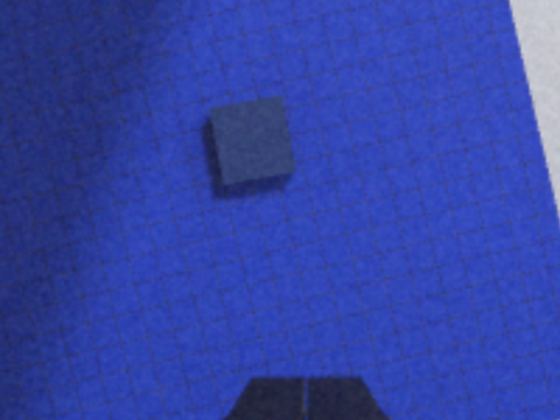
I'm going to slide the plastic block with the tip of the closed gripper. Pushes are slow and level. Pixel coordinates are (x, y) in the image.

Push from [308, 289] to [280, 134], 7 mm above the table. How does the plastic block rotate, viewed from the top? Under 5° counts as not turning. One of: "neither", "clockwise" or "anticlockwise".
anticlockwise
